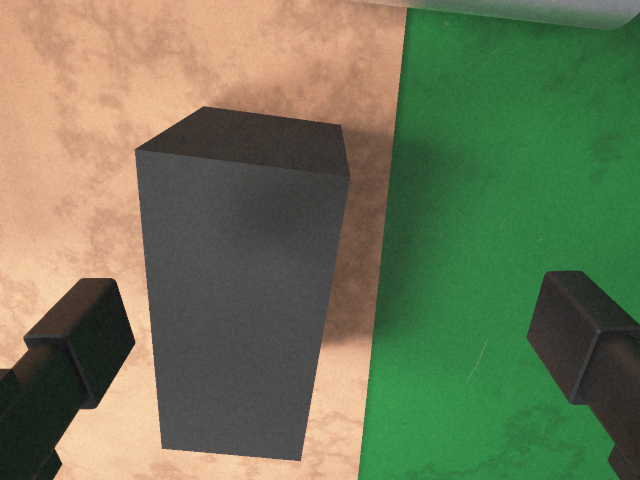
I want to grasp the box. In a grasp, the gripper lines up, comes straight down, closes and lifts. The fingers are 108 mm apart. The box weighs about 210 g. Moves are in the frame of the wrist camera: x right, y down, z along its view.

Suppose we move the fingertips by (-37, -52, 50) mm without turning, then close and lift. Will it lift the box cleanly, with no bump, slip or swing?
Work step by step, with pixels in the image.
Open fingertips: (93, 156) and (368, 150)
Their height above the table: 53 mm
Way in: clear.
The fingers overlap it by 29 mm from their tips.
Width at the pads: 70 mm
Once gripped, the pads press on it head-on.
Weight: about 210 g
Center of mass: (252, 284), 72 mm horizontally from the middle of where it's gripped
The pads can hold that.
Answer: Yes.
